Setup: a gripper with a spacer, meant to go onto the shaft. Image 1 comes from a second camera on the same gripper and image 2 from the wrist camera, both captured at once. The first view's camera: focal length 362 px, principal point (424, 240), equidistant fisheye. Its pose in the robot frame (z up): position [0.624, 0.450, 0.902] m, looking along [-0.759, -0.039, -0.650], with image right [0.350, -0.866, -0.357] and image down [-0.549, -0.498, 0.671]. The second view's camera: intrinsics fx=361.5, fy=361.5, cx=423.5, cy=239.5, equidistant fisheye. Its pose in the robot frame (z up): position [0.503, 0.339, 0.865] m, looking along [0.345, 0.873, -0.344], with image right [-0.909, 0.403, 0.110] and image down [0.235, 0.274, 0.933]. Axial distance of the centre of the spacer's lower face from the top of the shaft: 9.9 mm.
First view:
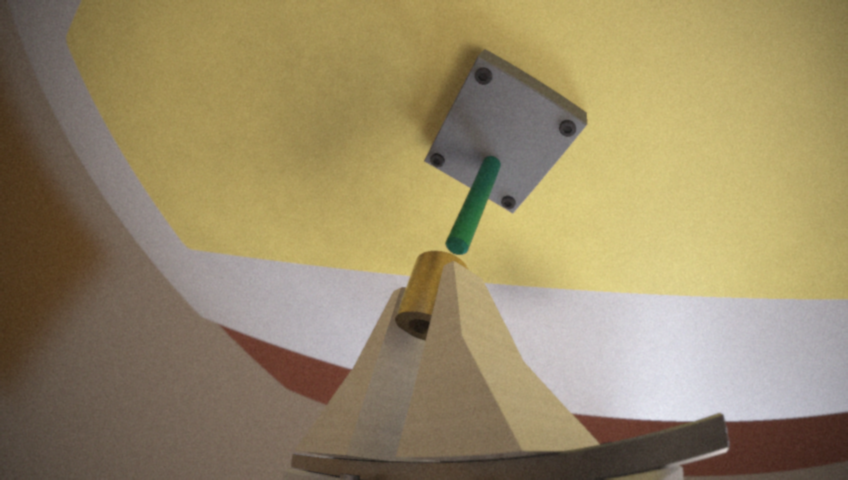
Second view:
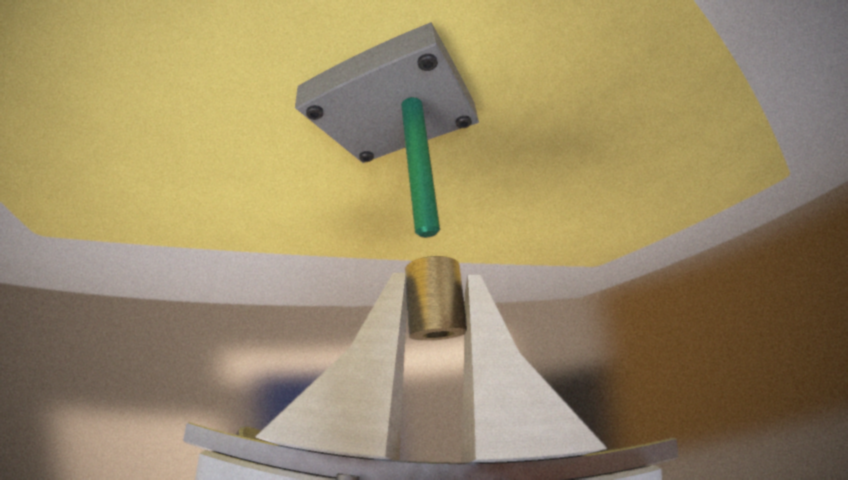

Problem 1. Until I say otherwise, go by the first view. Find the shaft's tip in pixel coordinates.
(455, 248)
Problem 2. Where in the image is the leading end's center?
(442, 267)
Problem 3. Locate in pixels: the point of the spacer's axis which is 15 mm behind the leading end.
(429, 310)
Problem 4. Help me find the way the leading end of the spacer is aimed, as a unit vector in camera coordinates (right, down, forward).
[0.26, -0.73, 0.63]
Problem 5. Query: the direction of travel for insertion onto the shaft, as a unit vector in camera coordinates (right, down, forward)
[0.36, -0.67, 0.65]
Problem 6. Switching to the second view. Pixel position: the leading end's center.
(432, 266)
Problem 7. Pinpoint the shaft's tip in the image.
(427, 234)
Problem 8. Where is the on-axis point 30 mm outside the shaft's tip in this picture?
(440, 333)
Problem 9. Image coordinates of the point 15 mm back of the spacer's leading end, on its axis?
(436, 315)
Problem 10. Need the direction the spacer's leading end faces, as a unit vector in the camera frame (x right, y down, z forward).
[-0.08, -0.89, 0.45]
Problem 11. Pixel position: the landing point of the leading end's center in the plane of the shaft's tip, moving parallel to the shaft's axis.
(428, 236)
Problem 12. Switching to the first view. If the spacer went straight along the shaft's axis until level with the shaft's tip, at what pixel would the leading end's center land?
(452, 245)
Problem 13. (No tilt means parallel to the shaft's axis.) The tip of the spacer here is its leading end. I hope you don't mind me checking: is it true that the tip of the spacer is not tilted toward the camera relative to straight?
No
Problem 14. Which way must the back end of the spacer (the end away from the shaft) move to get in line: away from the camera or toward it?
Toward it
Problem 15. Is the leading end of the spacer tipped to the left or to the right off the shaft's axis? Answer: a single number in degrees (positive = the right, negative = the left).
-6
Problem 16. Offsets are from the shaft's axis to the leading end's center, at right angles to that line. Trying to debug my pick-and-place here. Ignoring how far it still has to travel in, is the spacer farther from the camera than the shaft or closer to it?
Closer
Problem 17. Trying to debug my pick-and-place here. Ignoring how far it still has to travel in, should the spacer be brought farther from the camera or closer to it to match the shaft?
Farther
